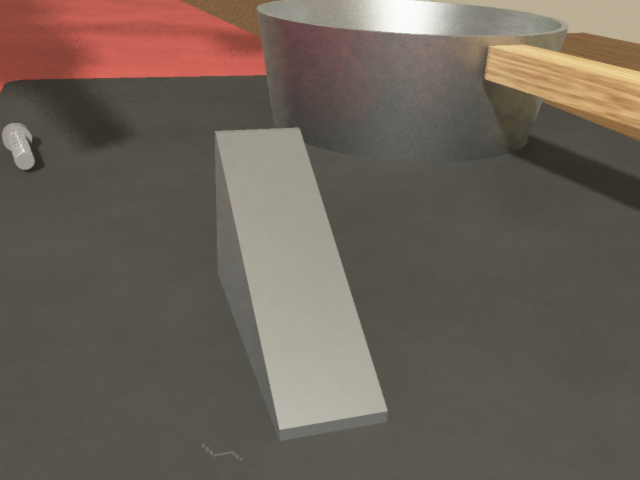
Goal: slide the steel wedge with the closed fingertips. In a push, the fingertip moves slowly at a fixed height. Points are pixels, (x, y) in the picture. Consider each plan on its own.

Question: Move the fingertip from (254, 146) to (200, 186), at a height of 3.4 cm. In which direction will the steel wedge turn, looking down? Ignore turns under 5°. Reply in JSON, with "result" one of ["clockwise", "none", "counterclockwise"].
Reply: {"result": "counterclockwise"}

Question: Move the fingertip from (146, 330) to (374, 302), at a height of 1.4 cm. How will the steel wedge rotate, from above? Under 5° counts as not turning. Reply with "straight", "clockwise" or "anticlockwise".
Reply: anticlockwise

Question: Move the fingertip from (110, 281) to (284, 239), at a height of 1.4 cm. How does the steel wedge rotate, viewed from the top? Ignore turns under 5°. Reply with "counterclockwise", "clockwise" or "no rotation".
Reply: clockwise
